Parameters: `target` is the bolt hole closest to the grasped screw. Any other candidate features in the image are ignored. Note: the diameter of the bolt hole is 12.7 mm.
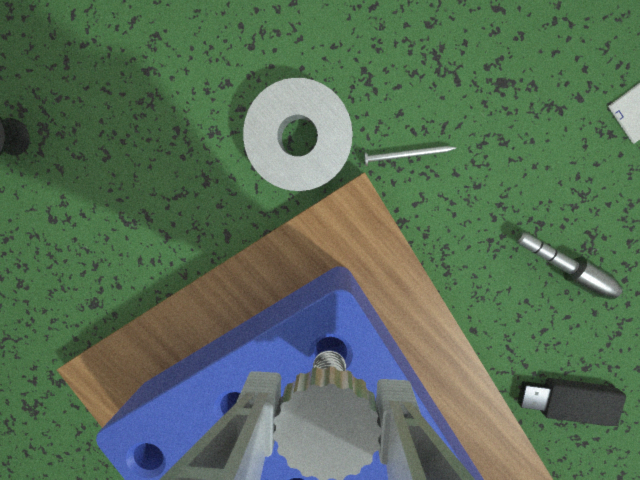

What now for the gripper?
It's lined up and straight, so guide it straight in.

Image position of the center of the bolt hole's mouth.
(330, 354)

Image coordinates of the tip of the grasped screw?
(329, 365)

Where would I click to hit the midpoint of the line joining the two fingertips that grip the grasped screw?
(328, 399)

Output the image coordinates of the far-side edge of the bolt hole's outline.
(329, 370)

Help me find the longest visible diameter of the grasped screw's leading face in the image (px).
32

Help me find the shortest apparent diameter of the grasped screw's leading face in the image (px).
30

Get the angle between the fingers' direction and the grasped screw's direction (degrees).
0.3

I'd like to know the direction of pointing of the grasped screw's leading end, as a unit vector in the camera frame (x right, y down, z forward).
[0.04, -0.18, 0.98]

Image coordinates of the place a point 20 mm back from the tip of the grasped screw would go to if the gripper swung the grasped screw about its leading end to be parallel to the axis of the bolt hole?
(327, 398)

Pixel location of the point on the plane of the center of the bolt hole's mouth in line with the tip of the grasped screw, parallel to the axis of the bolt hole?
(329, 354)

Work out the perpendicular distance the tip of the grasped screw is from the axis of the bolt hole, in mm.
0.3
